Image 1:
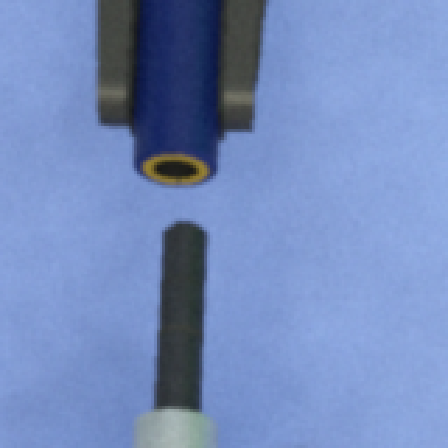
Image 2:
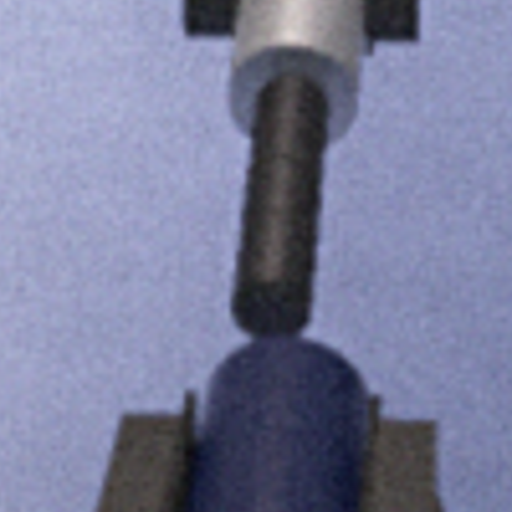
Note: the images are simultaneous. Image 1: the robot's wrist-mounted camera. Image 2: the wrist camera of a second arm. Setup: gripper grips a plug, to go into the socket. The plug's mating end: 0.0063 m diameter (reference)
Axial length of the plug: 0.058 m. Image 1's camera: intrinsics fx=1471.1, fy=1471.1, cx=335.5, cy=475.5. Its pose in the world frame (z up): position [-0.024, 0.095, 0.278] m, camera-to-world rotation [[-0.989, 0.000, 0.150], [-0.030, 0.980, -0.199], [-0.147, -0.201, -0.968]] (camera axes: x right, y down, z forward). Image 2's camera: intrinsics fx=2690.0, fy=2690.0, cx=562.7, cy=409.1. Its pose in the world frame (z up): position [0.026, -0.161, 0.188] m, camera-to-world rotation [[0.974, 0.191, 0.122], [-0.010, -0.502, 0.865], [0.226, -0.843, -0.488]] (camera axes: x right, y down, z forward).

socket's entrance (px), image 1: (175, 169)
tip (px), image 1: (185, 229)
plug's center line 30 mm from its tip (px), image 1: (176, 426)
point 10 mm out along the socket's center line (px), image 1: (173, 235)
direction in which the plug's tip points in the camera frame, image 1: [0.01, -0.93, 0.36]
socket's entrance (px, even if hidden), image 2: (287, 403)
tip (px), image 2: (270, 318)
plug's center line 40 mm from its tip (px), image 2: (299, 36)
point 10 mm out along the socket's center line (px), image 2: (295, 333)
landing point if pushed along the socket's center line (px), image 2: (262, 385)
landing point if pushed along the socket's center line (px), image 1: (188, 165)
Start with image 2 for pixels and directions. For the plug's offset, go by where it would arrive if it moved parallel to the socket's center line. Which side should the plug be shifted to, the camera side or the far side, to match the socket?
The far side, 1 mm.
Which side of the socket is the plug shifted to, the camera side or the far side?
The camera side, 1 mm.
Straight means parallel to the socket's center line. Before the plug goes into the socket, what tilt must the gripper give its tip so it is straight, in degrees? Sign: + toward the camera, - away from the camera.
+8°
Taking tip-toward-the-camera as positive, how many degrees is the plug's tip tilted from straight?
-8 degrees
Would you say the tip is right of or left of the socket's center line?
left
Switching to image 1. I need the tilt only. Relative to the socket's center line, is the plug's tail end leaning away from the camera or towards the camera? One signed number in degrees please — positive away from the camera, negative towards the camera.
-8
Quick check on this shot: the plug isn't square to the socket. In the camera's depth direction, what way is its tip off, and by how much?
Away from the camera, 8°
